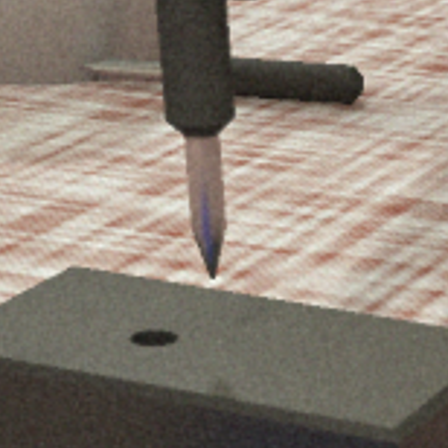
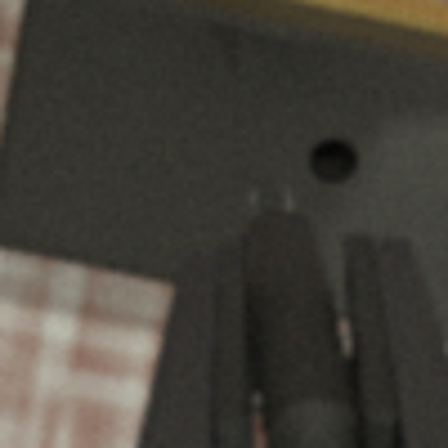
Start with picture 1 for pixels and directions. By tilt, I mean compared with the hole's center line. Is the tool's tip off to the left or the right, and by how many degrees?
The right, 3.2°

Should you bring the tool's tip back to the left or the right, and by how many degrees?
The left, 3.2°

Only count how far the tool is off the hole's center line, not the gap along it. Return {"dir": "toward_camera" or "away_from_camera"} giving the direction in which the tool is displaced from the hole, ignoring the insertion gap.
{"dir": "toward_camera"}

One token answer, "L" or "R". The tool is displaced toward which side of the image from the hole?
R
